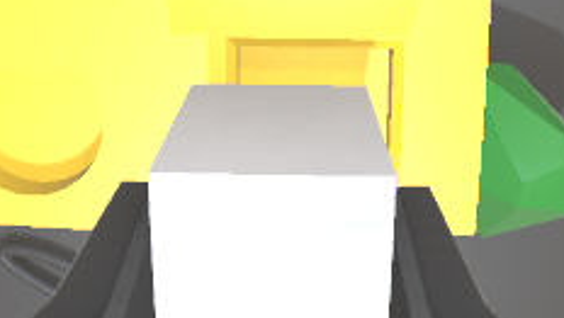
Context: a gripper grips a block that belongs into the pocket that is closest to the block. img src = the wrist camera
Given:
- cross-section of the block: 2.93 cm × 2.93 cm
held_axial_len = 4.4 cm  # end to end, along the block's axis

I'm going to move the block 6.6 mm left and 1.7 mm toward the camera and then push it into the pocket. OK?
No. That move goes the wrong way. Move the block 6.6 mm right and 1.7 mm toward the camera. Then push it straight in.
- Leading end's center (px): x=278, y=167
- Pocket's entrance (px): x=314, y=125
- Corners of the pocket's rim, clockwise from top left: x=236, y=48, x=394, y=50, x=388, y=197, x=237, y=196
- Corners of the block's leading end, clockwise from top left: x=192, y=83, x=366, y=85, x=360, y=244, x=196, y=241
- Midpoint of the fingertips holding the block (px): x=274, y=229
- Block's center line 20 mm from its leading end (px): x=275, y=211
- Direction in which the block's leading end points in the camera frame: [-0.01, -0.17, 0.99]
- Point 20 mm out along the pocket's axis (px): x=317, y=158
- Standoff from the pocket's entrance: 19.1 mm
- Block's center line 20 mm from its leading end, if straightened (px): x=276, y=211
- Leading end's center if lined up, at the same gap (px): x=316, y=157
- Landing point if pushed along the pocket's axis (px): x=280, y=134
